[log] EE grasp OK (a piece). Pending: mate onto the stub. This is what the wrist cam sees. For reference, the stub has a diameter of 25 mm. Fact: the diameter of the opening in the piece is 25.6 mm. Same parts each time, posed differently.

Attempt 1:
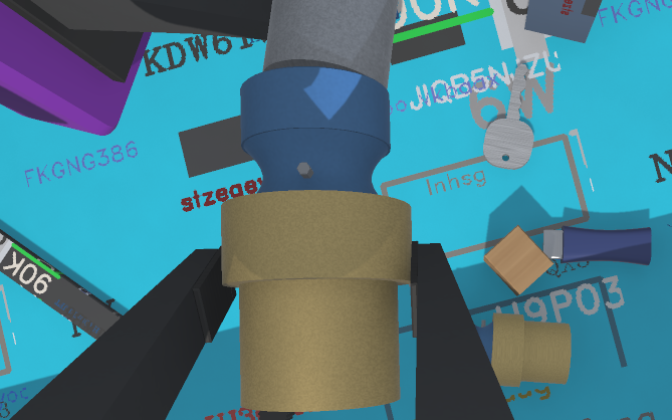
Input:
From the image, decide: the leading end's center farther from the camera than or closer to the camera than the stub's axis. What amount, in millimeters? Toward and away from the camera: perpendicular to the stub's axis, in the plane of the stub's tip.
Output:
closer, 1.8 mm
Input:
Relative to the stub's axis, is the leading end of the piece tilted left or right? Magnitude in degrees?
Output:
left, 8°
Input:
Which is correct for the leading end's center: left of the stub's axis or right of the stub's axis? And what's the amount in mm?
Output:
left, 1.6 mm
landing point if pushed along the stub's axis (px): (317, 84)
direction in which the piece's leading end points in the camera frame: [-0.02, -1.00, 0.03]

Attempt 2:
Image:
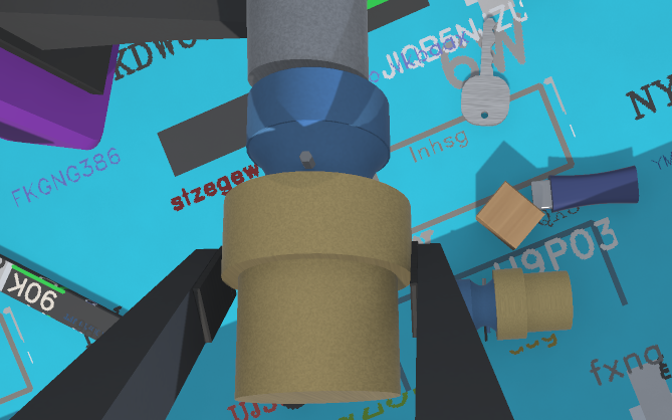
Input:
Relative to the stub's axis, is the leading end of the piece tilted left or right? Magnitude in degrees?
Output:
right, 1°
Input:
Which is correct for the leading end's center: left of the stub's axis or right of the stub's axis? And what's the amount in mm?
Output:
right, 2.1 mm
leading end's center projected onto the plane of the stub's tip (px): (319, 83)
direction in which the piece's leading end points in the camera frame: [-0.04, -0.98, 0.22]

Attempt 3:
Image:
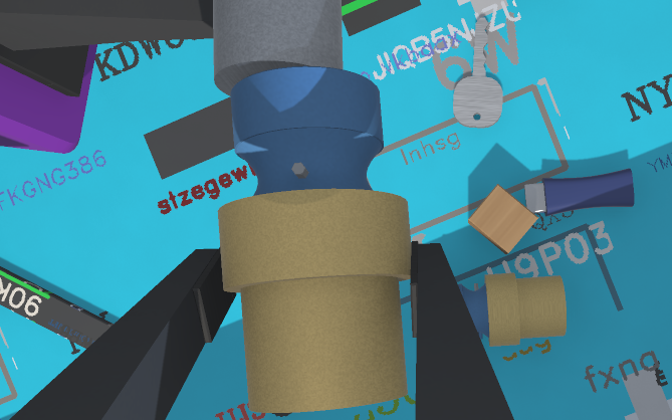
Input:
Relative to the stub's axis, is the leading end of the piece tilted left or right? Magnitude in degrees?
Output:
left, 3°
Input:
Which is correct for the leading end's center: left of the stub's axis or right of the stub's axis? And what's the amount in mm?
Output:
right, 5.1 mm
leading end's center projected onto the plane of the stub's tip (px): (306, 86)
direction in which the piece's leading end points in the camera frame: [-0.08, -1.00, 0.03]
